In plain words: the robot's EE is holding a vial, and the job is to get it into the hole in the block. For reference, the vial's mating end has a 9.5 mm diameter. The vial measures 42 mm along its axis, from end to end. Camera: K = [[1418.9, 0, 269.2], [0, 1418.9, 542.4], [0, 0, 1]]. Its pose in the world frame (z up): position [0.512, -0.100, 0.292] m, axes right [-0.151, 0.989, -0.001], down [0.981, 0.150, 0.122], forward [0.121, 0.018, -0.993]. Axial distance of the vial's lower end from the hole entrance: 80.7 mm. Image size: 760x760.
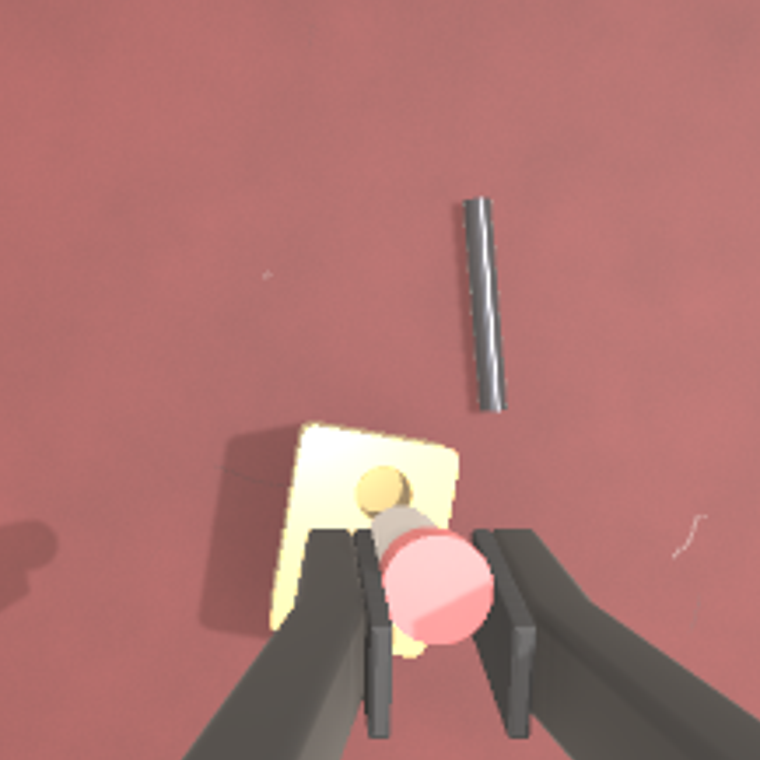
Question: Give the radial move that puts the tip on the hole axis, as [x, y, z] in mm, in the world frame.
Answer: [0.4, 4.3, 0.0]
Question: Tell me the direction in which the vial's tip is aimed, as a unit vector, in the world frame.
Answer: [0.00, 0.00, -1.00]
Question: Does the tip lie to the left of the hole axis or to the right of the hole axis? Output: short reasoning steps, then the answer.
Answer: Tip at (400, 540), hole at (384, 494)
Gap along the axis ≈ 80.7 mm
Pushed straight in, it lands at (361, 489)
Its miss has a component of 22.3 px to the left
Scale that way ≈ 5.31 px/mm
Offset = 22.3 / 5.31 = 4.2 mm
Answer: Left
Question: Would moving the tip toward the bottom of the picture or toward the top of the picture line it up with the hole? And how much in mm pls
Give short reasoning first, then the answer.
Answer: Tip at (400, 540), hole at (384, 494)
Gap along the axis ≈ 80.7 mm
Pushed straight in, it lands at (361, 489)
Its miss has a component of 5.7 px toward the top of the picture
Scale that way ≈ 5.29 px/mm
Offset = 5.7 / 5.29 = 1.1 mm
Answer: Down, 1.1 mm
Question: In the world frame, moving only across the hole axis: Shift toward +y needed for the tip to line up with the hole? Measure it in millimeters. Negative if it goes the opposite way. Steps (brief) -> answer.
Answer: Move to the right ≈ 4.2 mm, along [-0.15, 0.99, 0.00]
Move toward the bottom of the picture ≈ 1.1 mm, along [0.99, 0.15, 0.00]
y: 4.2 × 0.99 + 1.1 × 0.15 = 4.3 mm
Answer: 4.3
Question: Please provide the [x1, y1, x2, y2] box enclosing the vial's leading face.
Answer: [368, 508, 433, 572]
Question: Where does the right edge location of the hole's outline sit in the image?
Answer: (410, 494)
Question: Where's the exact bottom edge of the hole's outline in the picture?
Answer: (383, 521)
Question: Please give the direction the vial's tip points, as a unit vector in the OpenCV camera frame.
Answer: [0.00, -0.12, 0.99]
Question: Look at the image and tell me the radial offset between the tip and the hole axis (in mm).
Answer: 4.3 mm
